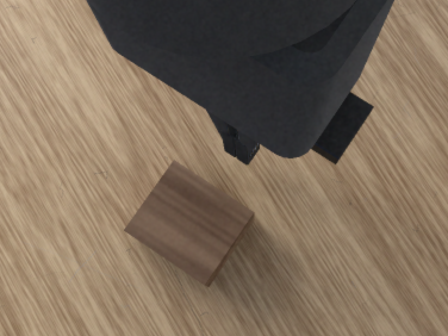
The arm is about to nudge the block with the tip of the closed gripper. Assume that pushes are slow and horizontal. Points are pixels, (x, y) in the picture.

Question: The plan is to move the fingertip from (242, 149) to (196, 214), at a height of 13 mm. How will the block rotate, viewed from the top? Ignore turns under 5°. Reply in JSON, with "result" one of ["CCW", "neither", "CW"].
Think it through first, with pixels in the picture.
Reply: In the picture, it goes mostly down.
The center of mass is at (191, 225).
The push's line passes through the center of mass.
Pushing down, through the center of mass, slides it with almost no turn.
Answer: {"result": "neither"}
